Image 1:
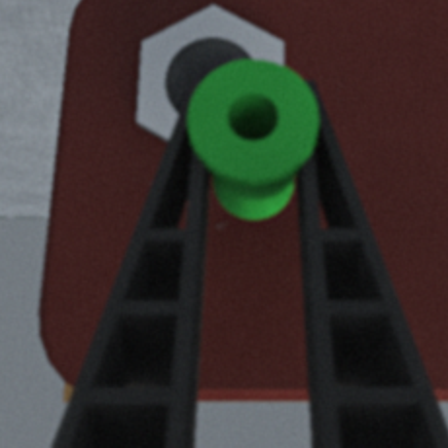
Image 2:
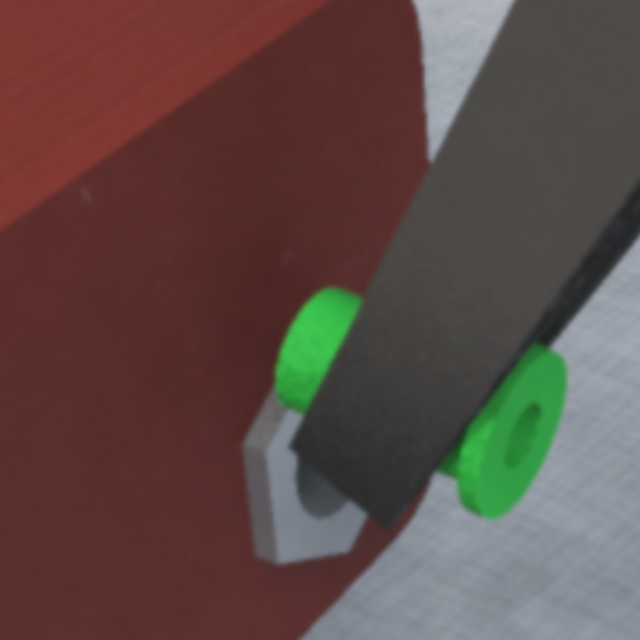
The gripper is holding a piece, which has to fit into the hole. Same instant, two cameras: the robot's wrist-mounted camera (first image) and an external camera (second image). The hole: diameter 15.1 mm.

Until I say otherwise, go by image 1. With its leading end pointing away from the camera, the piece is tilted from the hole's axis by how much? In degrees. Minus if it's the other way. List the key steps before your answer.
Leading end at (253, 178)
20 mm back along its center line: (253, 124)
If it were straight, that would be at (252, 143)
The difference has a component of 19.6 px away from the camera
At about 7.77 px/mm, that's 19.6 / 7.77 = 2.5 mm
Its rear end leans asin(2.5 / 20) = 7° that way, so its leading end points toward the camera
Answer: -7

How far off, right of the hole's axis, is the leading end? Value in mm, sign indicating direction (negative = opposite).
4.8

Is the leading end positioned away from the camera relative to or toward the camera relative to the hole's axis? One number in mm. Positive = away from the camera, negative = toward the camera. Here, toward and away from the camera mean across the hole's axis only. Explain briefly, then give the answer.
Image 1: leading end at (253, 178), hole at (211, 80)
Image 2: leading end at (313, 348), hole at (339, 444)
Let g be the gap along the axis, d the offset away from image 1's camera, and s the offset to the right in image 1
s ≈ 4.8 mm
In image 1 it looks -15.2 mm out along the axis: 0.33 g + 0.94 d - 0.05 s = -15.2
In image 2 it looks -4.9 mm out along the axis: 0.88 g + 0.35 d - 0.32 s = -4.9
Solving: g = 2.9 mm, d = -16.9 mm
Answer: -16.9
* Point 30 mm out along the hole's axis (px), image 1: (199, 2)
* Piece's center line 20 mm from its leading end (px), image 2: (501, 426)
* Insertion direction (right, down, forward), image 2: [-0.91, -0.24, 0.35]
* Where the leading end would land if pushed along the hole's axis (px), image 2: (287, 341)
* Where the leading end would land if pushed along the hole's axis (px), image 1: (253, 182)

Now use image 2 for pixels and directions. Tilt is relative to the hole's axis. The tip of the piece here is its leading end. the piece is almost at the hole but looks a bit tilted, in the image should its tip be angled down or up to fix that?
its tip should be angled down.

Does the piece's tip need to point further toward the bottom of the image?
Yes

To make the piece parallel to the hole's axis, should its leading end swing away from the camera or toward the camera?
Away

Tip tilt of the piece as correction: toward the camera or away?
As correction, the tip should be tilted 5° away from the camera.
